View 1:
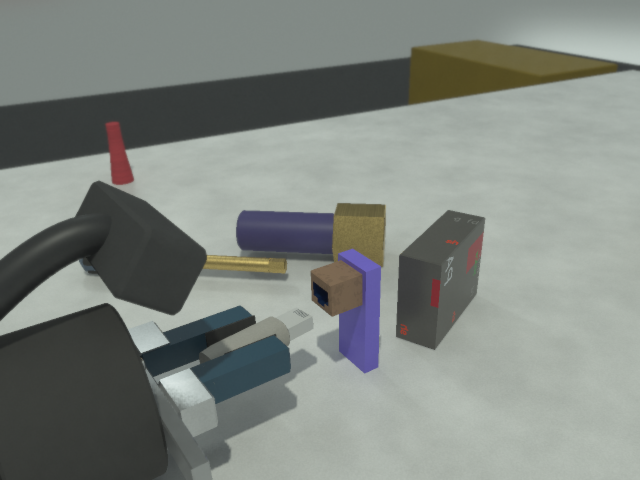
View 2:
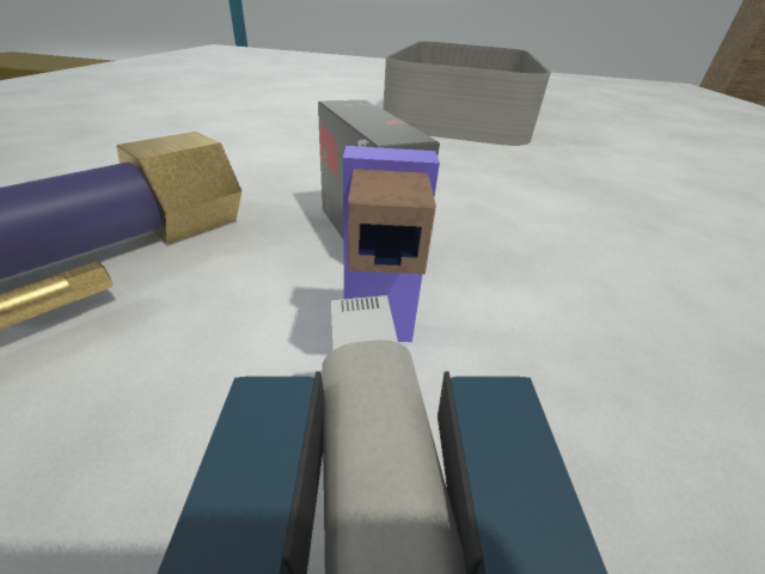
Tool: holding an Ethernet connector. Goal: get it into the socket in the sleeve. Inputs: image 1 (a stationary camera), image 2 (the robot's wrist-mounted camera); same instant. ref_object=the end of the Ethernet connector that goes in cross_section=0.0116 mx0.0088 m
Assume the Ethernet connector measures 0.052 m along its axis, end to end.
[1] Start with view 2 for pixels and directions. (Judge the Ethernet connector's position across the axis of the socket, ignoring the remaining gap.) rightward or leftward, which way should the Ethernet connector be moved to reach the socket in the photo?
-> rightward
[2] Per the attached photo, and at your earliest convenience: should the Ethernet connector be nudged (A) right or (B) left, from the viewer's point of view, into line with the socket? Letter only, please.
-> A
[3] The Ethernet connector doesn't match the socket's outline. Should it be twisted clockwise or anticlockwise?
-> clockwise
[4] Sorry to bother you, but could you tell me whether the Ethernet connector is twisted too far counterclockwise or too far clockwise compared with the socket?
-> Counterclockwise
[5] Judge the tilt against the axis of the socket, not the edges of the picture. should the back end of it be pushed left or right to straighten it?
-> left
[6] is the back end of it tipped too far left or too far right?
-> right
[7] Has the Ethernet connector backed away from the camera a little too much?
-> Yes
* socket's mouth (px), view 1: [320, 293]
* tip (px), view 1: [305, 317]
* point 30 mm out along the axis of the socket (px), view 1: [261, 315]
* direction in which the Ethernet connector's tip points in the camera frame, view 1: [0.75, -0.32, 0.57]
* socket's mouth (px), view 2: [389, 241]
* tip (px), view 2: [359, 309]
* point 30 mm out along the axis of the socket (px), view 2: [392, 353]
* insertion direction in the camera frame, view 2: [0.00, -0.61, 0.79]
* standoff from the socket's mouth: 5 mm
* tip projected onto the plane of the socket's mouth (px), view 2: [360, 293]
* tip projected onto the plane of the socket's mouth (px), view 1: [314, 314]
